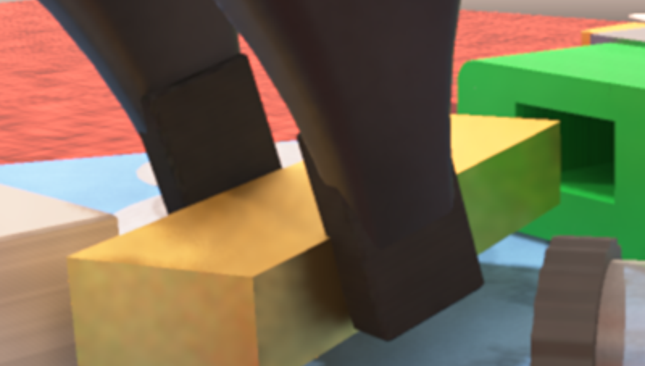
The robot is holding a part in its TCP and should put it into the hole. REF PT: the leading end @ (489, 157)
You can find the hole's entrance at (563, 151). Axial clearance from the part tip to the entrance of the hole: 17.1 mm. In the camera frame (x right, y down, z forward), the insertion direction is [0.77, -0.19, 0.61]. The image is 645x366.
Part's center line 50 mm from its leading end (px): (371, 217)
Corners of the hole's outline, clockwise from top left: (515, 102), (615, 121), (614, 204), (516, 180)
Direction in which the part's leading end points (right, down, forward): [0.39, -0.29, 0.88]
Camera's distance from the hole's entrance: 32.9 cm
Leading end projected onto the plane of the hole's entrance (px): (554, 146)
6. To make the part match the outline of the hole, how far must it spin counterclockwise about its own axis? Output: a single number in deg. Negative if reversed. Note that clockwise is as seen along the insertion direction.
0
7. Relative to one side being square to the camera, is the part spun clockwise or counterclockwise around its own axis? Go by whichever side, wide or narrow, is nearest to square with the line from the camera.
Clockwise
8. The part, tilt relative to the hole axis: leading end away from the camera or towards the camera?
Away
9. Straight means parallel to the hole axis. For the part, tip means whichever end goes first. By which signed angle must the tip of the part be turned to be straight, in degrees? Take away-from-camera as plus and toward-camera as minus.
-26°
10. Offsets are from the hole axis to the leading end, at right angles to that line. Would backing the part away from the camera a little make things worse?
Yes
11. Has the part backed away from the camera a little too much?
Yes
